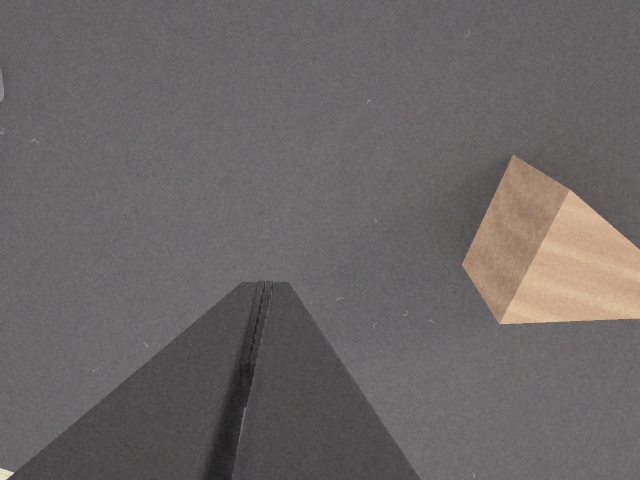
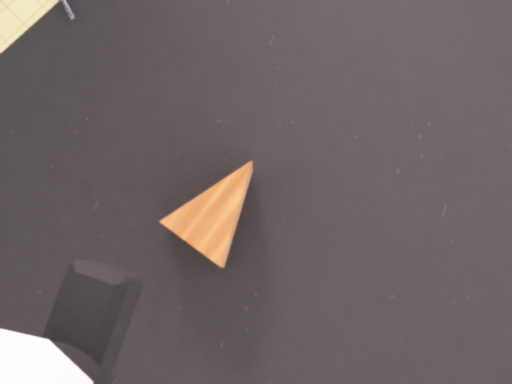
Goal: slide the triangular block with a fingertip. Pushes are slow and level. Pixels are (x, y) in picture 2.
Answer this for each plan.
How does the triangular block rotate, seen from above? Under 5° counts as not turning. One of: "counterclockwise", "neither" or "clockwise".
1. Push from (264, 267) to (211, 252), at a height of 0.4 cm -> clockwise
